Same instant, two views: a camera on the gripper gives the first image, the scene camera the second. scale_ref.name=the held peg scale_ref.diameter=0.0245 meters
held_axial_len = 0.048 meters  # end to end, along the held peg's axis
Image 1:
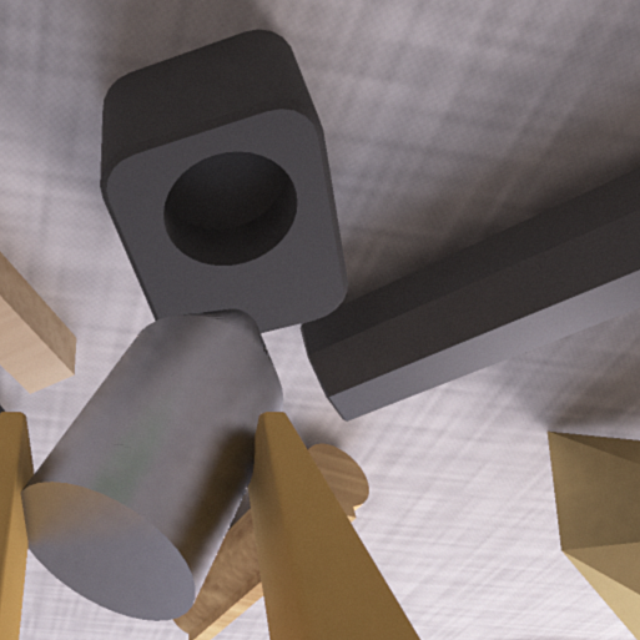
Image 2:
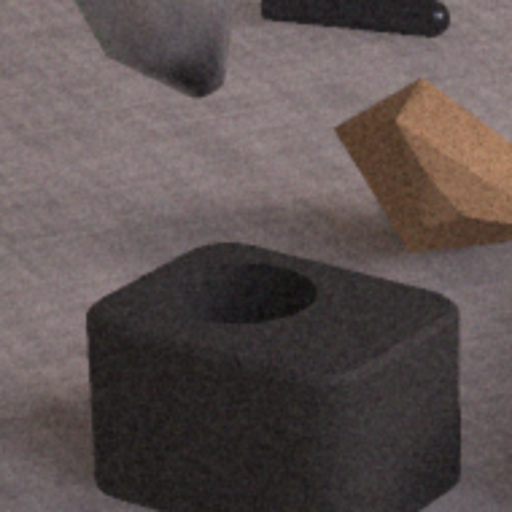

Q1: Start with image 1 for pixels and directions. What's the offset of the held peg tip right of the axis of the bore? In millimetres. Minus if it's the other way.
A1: -2.3
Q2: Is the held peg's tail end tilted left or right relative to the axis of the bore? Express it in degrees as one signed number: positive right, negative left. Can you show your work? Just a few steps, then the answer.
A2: Leading end at [236, 327]
30 mm back along its center line: [161, 453]
If it were straight, that would be at [261, 478]
The difference has a component of 93.6 px left
At about 7.42 px/mm, that's 93.6 / 7.42 = 12.6 mm
Its tail end leans asin(12.6 / 30) = 25° that way, so its leading end points right
Answer: -25
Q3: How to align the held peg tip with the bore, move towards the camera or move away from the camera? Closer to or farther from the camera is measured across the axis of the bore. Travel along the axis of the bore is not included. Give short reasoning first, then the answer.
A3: Image 1: leading end at [236, 327], bore at [229, 212]
Image 2: leading end at [206, 84], bore at [239, 293]
Let g be the gap along the axis, d the offset away from image 1's camera, and s the offset to the right in image 1
s ≈ -2.3 mm
In image 1 it looks 18.2 mm out along the axis: 0.57 g + 0.82 d + 0.01 s = 18.2
In image 2 it looks 35.1 mm out along the axis: 0.92 g - 0.26 d + 0.29 s = 35.1
Solving: g = 37.7 mm, d = -4.0 mm
Answer: Away
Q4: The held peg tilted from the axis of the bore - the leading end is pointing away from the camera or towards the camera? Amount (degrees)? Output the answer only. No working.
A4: 10° away
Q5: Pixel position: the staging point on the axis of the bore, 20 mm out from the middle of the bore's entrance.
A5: [241, 274]
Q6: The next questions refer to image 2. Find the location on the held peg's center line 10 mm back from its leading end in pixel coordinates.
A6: [180, 37]
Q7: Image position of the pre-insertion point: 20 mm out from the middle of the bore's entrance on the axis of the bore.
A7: [235, 184]
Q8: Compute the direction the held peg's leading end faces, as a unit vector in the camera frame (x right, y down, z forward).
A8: [0.34, 0.67, 0.66]
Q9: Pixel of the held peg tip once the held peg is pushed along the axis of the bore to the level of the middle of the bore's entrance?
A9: [213, 291]
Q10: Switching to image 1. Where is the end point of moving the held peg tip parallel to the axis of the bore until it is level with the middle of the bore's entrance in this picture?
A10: [215, 198]
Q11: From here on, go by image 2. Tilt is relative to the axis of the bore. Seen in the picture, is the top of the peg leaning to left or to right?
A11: left
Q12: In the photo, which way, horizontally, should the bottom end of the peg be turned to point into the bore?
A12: Left
